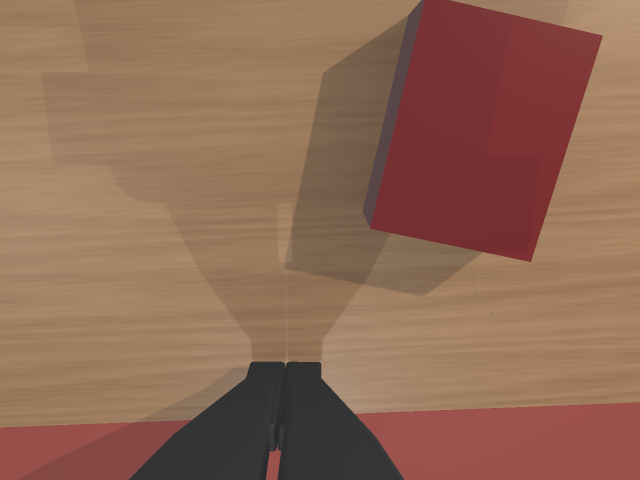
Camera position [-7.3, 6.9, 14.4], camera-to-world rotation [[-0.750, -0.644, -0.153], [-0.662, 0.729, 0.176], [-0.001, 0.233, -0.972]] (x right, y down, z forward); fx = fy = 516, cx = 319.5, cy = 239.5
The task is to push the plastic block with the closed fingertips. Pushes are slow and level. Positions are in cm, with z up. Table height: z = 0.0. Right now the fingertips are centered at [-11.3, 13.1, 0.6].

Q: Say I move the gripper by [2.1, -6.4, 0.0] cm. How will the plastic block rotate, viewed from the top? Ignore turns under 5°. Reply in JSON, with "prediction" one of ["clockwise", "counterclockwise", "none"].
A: {"prediction": "clockwise"}
